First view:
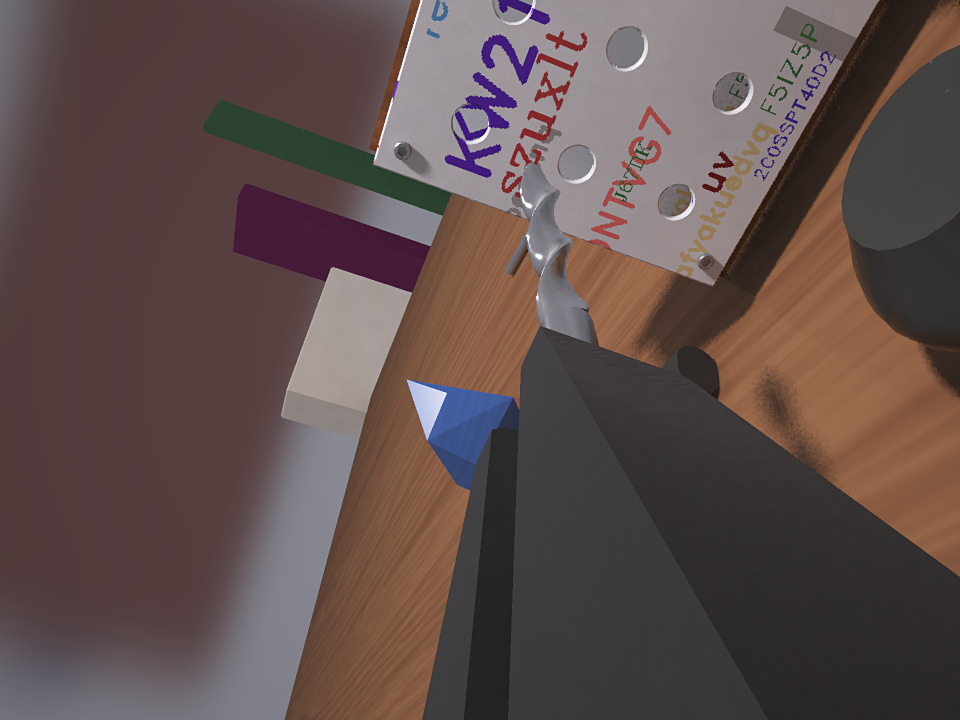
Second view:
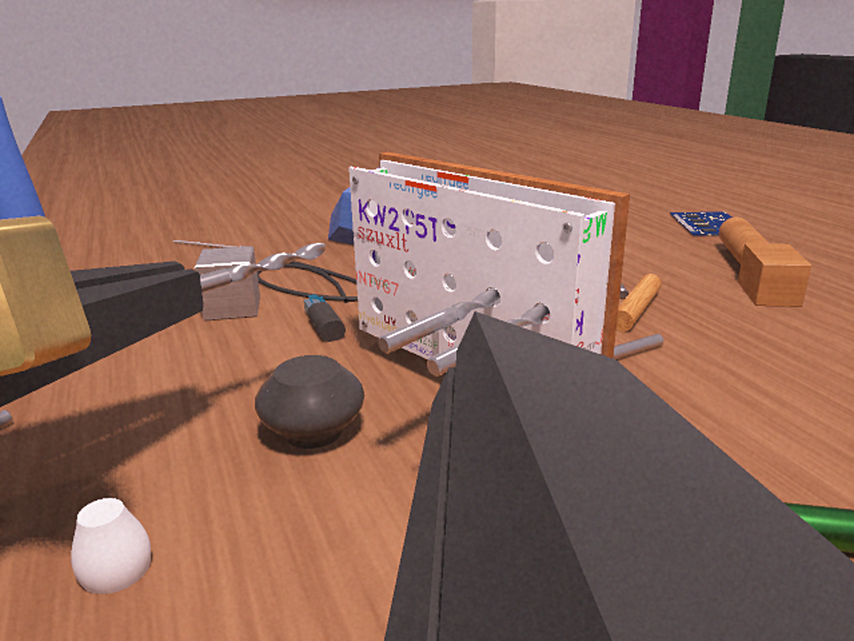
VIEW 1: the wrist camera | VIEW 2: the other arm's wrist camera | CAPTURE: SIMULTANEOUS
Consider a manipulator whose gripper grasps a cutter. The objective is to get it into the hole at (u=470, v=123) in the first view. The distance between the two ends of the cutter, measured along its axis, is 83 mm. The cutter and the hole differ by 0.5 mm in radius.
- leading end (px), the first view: (537, 179)
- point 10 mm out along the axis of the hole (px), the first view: (471, 133)
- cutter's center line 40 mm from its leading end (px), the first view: (561, 300)
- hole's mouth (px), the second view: (371, 208)
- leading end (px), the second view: (322, 248)
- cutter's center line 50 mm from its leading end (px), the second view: (219, 278)
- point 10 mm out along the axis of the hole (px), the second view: (355, 212)
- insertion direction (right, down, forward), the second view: [0.70, -0.31, 0.64]
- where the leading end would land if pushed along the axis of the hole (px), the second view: (374, 233)
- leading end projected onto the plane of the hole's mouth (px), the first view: (524, 141)
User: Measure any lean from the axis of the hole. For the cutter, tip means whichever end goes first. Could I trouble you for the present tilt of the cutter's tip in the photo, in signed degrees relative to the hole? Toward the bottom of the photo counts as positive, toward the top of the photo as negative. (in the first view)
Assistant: -9°
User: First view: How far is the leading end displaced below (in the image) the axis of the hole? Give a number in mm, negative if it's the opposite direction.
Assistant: 3.7
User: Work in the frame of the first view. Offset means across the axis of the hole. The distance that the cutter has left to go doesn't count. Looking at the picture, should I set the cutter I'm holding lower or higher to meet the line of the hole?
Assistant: higher
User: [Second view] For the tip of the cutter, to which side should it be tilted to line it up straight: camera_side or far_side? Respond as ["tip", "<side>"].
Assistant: ["tip", "far_side"]
